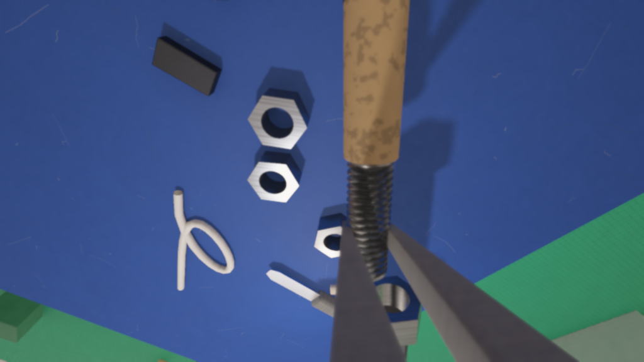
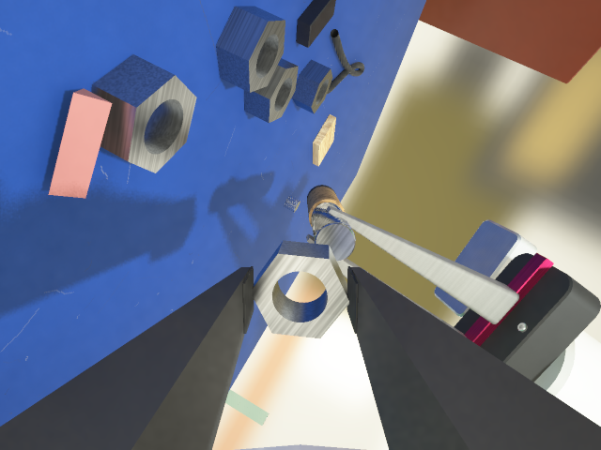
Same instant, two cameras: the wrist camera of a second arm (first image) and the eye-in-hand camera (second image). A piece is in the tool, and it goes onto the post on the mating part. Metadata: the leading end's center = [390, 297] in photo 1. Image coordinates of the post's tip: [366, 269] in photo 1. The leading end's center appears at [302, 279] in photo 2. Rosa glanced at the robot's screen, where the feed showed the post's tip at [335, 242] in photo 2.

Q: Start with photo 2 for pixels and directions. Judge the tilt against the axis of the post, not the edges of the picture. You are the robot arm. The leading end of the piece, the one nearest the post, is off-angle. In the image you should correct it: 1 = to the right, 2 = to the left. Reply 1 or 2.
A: 2

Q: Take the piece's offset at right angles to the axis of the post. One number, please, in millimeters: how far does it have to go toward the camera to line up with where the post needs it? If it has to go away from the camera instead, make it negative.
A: +5.7 mm

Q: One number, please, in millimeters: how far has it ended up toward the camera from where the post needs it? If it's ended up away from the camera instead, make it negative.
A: -5.7 mm
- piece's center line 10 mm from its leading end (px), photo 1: [389, 310]
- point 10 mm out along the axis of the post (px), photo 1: [365, 285]
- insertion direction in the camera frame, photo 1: [-0.03, -0.94, -0.33]
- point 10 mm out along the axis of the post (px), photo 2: [337, 249]
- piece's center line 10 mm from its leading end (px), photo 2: [300, 289]
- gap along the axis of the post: 26.0 mm
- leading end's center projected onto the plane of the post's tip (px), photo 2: [302, 259]
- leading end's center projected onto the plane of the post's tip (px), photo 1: [392, 257]

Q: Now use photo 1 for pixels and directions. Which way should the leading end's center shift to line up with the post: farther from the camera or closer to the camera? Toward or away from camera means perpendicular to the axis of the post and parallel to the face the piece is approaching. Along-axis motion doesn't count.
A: closer

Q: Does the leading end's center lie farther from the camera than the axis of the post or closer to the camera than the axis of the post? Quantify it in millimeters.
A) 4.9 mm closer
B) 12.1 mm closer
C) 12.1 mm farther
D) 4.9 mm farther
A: C

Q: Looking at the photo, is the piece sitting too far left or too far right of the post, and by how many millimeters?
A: Too far right, 12.6 mm

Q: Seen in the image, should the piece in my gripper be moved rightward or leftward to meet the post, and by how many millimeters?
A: Leftward, 12.6 mm
